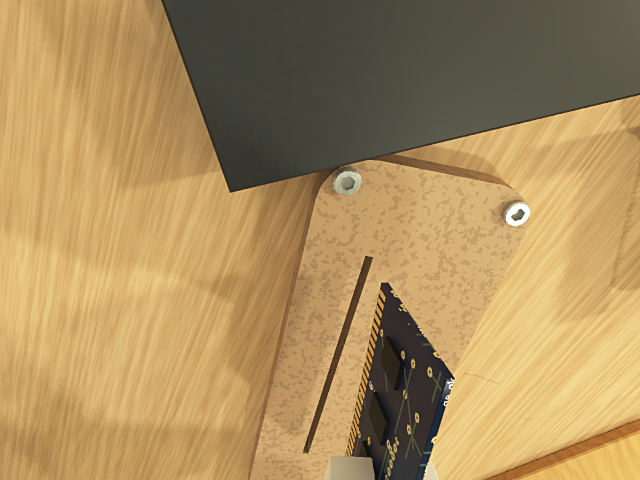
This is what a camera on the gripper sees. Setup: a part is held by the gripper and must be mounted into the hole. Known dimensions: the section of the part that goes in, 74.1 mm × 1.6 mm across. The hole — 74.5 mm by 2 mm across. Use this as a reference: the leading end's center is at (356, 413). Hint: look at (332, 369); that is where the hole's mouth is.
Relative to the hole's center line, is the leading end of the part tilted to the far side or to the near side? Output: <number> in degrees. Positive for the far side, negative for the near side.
5

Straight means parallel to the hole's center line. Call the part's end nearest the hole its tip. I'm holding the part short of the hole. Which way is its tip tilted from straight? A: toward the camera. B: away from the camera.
B

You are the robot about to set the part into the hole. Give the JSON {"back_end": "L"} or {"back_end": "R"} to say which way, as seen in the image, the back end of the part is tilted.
{"back_end": "R"}

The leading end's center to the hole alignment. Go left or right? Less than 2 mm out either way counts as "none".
left

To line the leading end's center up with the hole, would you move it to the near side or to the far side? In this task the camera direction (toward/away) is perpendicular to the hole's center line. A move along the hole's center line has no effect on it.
near side

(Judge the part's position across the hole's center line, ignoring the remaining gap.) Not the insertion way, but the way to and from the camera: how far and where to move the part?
2 mm closer to the camera

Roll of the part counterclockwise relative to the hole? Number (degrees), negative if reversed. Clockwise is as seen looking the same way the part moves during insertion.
4

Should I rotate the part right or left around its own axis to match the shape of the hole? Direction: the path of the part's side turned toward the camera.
right

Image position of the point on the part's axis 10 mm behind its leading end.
(368, 446)

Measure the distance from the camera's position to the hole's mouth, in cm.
11.9 cm

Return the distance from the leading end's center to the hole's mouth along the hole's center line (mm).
14

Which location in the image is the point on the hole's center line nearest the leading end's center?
(338, 411)

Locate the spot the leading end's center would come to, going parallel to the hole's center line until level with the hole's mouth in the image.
(349, 371)
